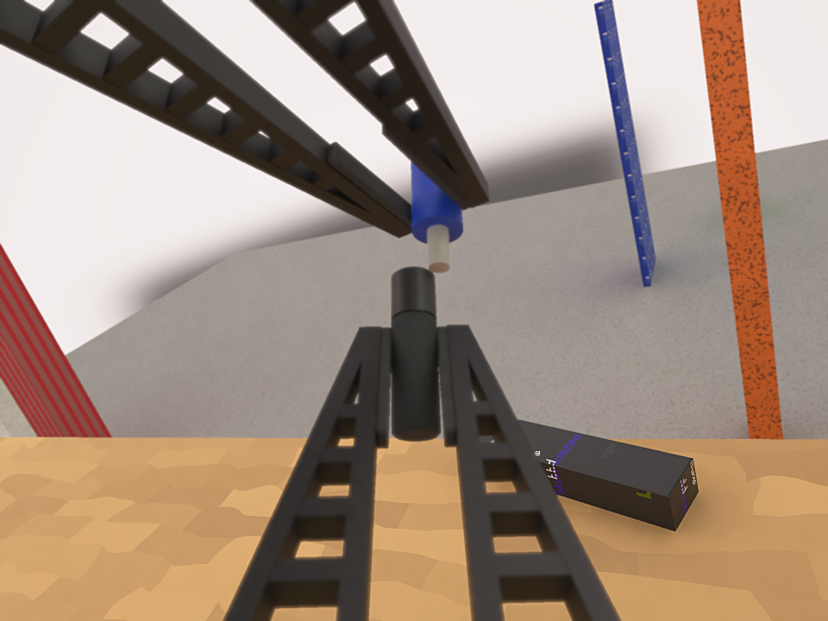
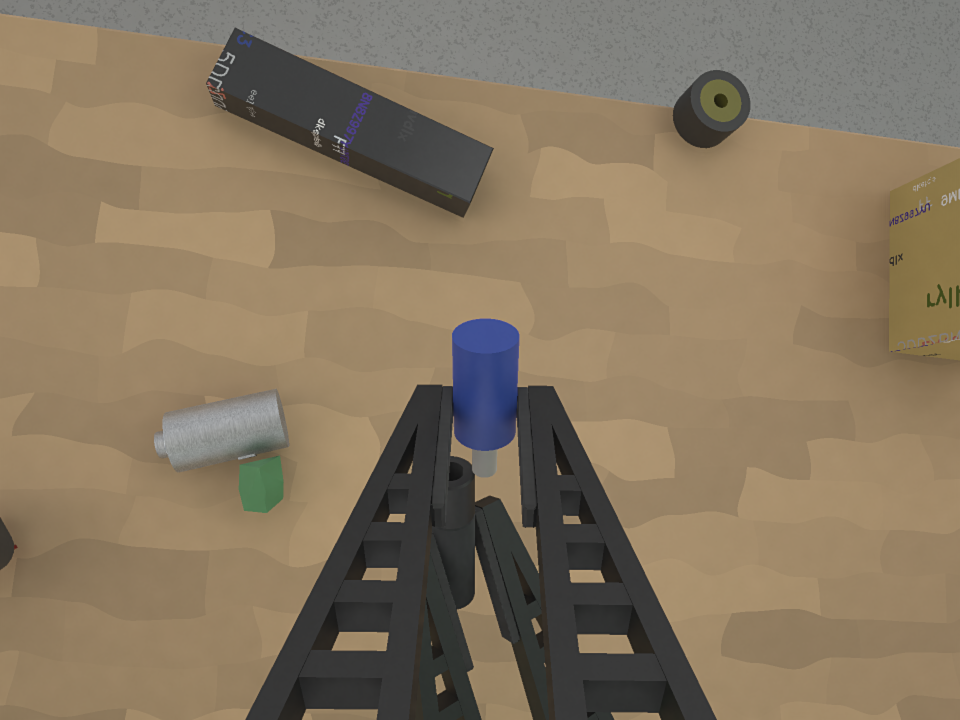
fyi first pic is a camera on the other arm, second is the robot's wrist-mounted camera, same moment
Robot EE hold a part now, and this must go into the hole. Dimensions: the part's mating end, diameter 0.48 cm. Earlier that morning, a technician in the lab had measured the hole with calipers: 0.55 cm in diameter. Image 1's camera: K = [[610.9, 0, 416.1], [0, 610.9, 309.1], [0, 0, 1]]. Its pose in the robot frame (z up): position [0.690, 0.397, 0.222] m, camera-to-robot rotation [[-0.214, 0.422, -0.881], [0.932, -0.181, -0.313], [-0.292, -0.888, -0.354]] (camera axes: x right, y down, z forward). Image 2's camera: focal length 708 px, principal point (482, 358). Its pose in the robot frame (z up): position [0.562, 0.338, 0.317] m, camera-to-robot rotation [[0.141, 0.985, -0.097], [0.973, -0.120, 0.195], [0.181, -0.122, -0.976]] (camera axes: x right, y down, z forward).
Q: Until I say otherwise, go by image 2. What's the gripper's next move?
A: Move the part 6.6 mm left. Then push it straight in.
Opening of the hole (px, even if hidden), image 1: (413, 276)
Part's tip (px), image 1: (439, 267)
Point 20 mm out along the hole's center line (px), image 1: (411, 202)
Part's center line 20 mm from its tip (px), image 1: (436, 192)
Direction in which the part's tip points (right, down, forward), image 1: [0.02, 0.89, -0.45]
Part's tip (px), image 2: (484, 469)
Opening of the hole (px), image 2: (449, 471)
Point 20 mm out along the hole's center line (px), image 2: (447, 385)
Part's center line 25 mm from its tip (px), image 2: (485, 360)
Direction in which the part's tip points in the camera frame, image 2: [-0.01, 0.84, 0.55]
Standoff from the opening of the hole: 0.2 mm
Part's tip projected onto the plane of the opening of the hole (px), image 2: (484, 470)
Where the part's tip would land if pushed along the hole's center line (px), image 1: (439, 268)
